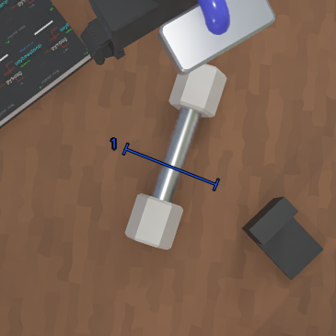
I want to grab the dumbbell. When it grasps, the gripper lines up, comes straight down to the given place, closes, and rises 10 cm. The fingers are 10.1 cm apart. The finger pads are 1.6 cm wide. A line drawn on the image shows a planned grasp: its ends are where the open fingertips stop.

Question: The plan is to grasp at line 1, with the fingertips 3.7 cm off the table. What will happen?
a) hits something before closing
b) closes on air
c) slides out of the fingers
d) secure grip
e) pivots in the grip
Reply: b
